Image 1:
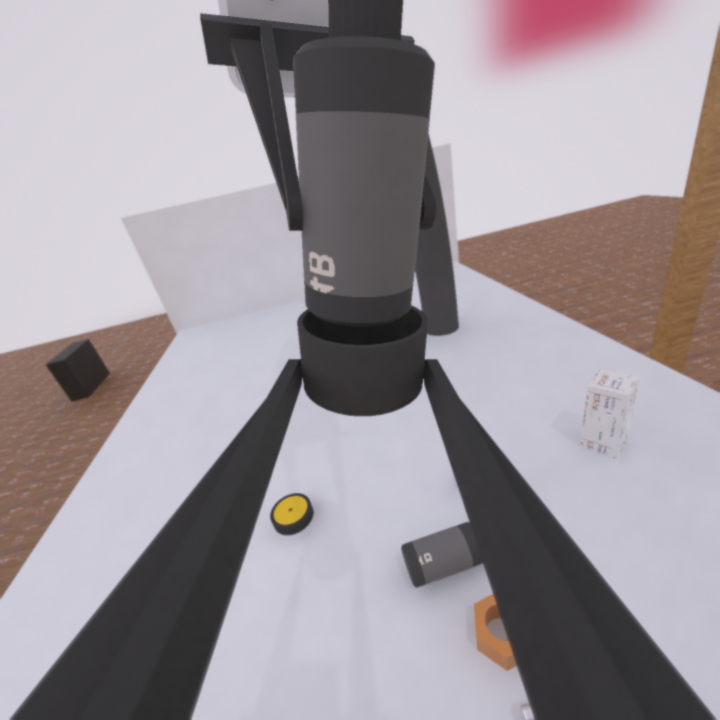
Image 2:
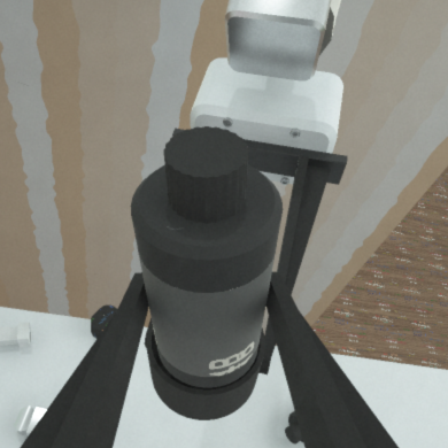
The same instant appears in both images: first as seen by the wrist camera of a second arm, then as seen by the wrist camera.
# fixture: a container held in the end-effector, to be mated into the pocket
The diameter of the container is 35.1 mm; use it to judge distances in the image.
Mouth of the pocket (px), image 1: [362, 318]
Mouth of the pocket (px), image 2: [206, 338]
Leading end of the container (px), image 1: [358, 307]
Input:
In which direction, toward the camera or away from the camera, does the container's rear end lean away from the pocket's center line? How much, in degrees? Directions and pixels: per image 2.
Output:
0 deg
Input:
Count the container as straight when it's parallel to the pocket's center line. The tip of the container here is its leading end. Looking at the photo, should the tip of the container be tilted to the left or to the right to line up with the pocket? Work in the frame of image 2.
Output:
To the left.
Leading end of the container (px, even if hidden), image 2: [207, 343]
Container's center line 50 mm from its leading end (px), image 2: [207, 245]
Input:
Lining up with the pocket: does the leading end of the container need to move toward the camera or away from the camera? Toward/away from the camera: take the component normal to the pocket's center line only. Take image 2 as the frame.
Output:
Away
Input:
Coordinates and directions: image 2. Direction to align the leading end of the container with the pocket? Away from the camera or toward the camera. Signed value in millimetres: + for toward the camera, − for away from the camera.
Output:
-3
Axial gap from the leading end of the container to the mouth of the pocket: 3 mm
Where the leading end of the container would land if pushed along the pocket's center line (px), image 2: [207, 347]
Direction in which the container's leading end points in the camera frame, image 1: [-0.03, 0.87, 0.50]
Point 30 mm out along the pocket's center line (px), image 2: [208, 289]
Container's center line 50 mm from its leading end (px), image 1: [362, 131]
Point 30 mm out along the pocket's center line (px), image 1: [361, 222]
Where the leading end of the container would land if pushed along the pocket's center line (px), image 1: [358, 315]
